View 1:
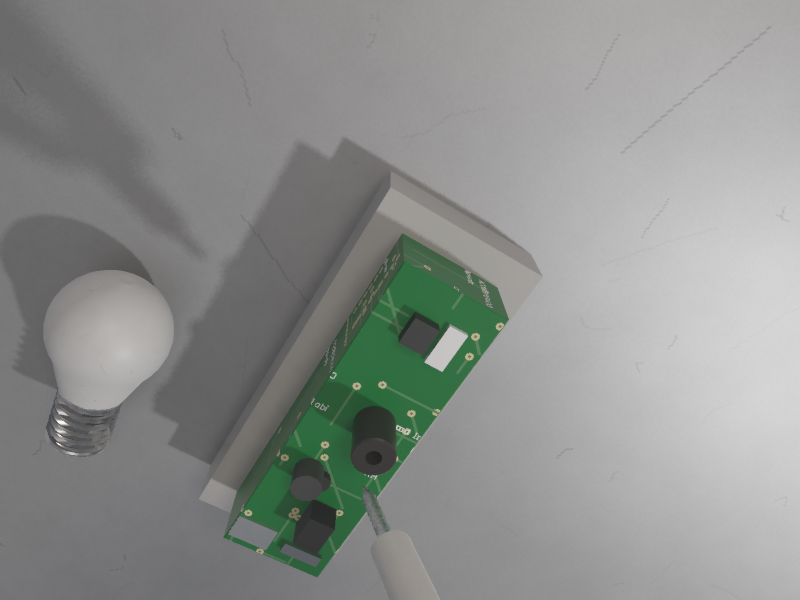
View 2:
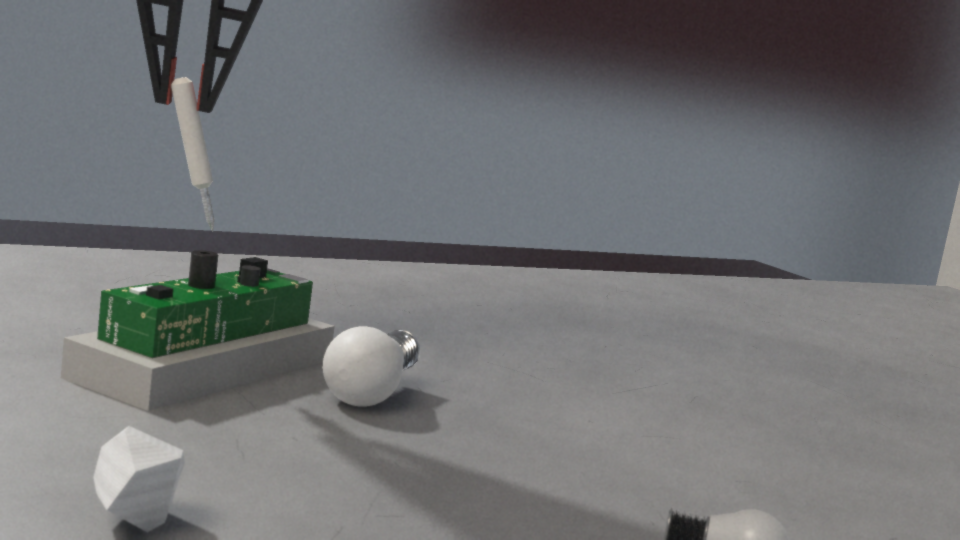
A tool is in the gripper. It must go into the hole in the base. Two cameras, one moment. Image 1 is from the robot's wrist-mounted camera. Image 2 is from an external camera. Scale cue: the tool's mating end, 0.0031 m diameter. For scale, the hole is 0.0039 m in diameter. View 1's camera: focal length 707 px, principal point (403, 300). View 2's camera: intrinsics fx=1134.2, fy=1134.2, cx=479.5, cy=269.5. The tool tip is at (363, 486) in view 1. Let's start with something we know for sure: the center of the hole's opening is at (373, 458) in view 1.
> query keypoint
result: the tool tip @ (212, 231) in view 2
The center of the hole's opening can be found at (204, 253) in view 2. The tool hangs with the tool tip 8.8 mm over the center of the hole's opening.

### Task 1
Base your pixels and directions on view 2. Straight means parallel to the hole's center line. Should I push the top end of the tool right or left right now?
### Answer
Right
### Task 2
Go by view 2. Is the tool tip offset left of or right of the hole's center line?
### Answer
right
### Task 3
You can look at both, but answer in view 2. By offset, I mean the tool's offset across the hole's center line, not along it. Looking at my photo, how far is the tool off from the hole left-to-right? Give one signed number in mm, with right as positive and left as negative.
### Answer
+2.2 mm
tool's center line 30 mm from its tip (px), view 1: (408, 586)
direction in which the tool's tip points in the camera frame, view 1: [-0.32, -0.37, 0.87]
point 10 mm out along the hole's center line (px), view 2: (207, 228)
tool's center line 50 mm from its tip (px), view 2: (186, 104)
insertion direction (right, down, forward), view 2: [-0.15, 0.97, 0.19]
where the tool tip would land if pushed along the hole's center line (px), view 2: (210, 253)
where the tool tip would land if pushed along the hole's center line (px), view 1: (364, 461)
